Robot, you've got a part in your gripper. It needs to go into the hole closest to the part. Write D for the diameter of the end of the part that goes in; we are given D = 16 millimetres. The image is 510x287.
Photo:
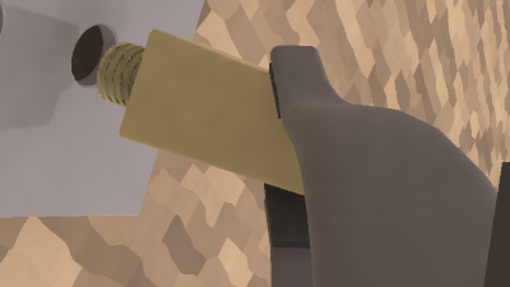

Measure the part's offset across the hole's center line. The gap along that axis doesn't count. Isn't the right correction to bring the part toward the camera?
No
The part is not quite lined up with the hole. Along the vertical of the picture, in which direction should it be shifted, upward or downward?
Upward
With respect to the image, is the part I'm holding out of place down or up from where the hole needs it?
down
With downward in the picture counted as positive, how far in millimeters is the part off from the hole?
+2 mm
